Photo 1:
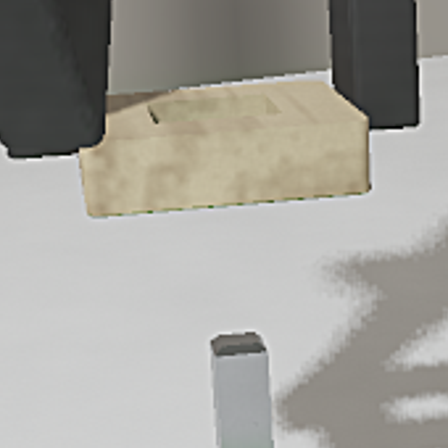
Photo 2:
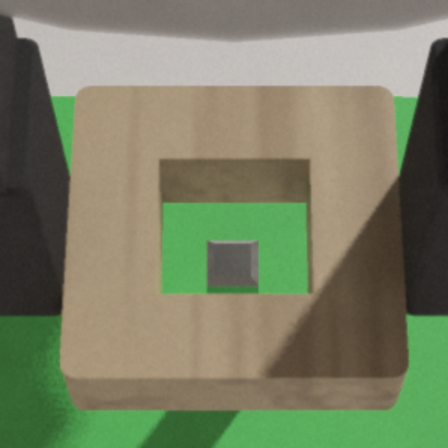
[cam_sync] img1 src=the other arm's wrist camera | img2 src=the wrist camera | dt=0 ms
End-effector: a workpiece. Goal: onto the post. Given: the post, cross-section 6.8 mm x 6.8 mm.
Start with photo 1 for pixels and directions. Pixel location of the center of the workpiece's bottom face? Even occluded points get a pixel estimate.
(216, 177)

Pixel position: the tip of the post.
(237, 339)

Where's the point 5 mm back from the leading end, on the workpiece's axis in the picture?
(214, 140)

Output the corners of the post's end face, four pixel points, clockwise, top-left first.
(217, 335), (253, 331), (258, 342), (221, 346)

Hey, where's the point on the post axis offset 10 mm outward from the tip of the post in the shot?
(232, 264)

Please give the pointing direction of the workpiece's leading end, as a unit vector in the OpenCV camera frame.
[0.05, 0.97, 0.25]

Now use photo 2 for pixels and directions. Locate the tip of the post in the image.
(232, 259)

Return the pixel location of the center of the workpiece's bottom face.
(234, 265)

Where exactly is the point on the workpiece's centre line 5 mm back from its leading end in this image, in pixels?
(234, 244)

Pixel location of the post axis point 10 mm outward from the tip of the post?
(232, 221)

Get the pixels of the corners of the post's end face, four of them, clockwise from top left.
(214, 243), (250, 243), (250, 275), (214, 275)

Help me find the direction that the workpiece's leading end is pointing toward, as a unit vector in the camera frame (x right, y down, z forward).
[0.00, 0.38, 0.92]

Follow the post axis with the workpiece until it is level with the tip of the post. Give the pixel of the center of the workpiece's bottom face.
(234, 336)

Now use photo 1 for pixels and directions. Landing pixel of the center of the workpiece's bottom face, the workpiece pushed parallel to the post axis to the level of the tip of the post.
(225, 315)

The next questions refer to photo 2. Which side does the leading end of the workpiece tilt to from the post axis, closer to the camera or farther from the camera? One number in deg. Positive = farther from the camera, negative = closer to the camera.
0

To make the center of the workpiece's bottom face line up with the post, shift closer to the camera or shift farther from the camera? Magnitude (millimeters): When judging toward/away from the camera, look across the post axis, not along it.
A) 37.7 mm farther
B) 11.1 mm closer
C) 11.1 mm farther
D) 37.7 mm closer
C

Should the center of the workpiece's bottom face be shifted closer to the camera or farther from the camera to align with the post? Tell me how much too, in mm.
11.1 mm farther

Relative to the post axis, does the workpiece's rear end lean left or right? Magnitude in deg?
0°

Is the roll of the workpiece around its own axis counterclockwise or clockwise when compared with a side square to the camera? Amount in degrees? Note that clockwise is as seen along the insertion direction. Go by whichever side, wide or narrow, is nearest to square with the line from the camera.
0°
